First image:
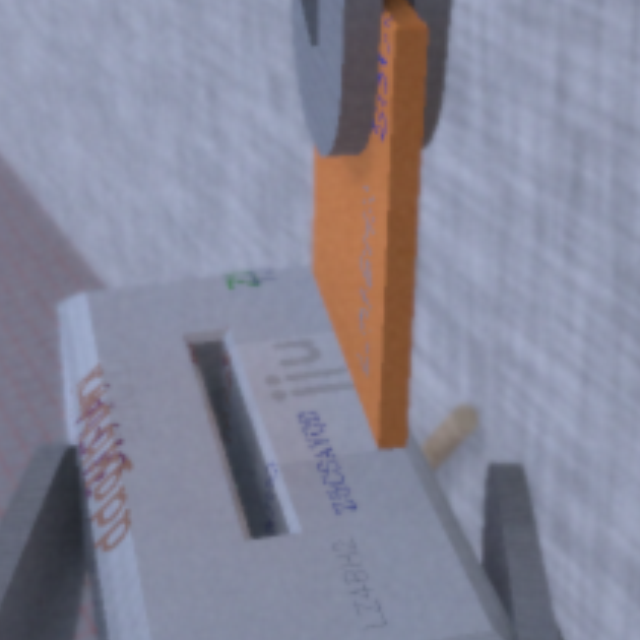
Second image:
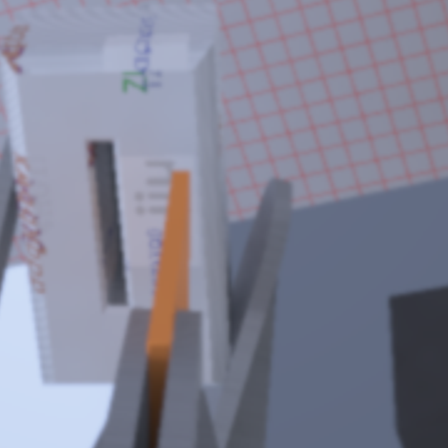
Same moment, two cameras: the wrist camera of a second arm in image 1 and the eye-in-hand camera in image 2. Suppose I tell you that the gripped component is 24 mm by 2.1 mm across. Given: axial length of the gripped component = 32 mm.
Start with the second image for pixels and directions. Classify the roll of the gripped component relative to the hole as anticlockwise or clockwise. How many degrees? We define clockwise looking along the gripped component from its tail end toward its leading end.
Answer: clockwise, 4°

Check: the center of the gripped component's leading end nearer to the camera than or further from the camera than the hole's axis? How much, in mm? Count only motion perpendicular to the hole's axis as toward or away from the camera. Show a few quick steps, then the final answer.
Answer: The second image: leading end at (181, 255), hole at (109, 228)
The first image: leading end at (354, 352), hole at (236, 422)
Let g be the gap along the axis, d the offset away from the second image's camera, and s the offset to the right in the second image
s ≈ 9.4 mm
In the second image it looks 1.2 mm out along the axis: 0.55 g + 0.83 d - 0.05 s = 1.2
In the first image it looks 5.1 mm out along the axis: 0.79 g - 0.61 d - 0.01 s = 5.1
Solving: g = 5.4 mm, d = -1.6 mm
Answer: nearer, 1.6 mm

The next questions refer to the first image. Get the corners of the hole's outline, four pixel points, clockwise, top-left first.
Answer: (191, 337), (223, 333), (290, 526), (251, 533)

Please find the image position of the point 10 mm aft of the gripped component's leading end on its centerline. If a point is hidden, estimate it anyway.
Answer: (358, 241)

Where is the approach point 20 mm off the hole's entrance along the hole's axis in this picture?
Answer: (233, 198)

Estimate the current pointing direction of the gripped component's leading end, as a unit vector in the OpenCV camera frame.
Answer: [0.00, 0.92, 0.39]

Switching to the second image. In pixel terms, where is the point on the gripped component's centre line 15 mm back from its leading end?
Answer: (172, 333)

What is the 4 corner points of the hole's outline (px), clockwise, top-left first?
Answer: (90, 143), (112, 142), (128, 309), (107, 309)

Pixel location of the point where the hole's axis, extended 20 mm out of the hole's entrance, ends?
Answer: (87, 327)

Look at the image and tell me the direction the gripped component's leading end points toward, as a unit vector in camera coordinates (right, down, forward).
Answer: [0.10, -0.37, 0.92]

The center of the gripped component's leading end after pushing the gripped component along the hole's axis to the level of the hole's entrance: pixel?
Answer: (184, 231)

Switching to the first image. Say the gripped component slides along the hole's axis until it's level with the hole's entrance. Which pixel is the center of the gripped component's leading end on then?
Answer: (353, 409)

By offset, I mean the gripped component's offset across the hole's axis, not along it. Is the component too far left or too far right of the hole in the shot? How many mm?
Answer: Right, 9.3 mm

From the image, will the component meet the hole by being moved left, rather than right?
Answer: Yes
